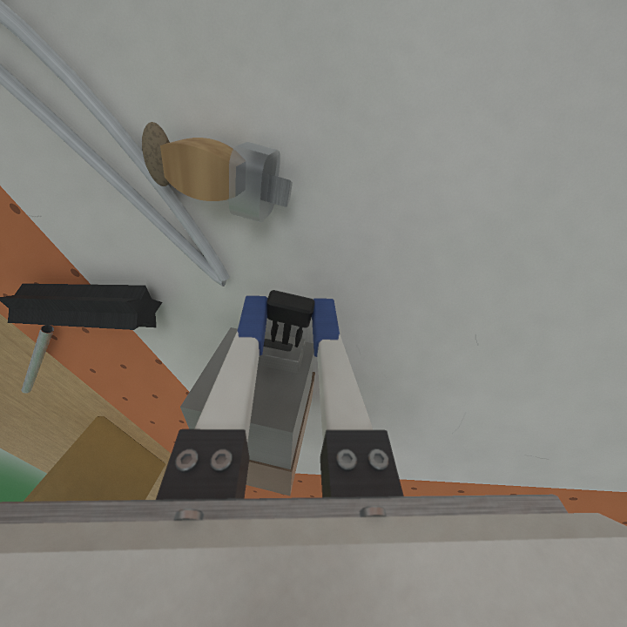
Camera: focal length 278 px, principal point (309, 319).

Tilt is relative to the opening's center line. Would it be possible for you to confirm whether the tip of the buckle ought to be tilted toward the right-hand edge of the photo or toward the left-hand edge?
It ought to be tilted toward the right-hand edge.

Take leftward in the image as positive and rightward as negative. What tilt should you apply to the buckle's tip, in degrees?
-2.7°

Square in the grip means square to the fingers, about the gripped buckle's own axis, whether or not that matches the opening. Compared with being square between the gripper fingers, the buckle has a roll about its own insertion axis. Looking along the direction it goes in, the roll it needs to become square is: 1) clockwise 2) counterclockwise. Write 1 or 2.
2

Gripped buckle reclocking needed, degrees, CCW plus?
+10.7°

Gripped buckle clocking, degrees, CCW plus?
-10.7°

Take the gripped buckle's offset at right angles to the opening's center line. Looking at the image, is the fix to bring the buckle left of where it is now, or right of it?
The fix is to bring it left.

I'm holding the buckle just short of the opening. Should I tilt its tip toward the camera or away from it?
Toward the camera.

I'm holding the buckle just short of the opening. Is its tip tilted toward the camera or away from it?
Away from the camera.
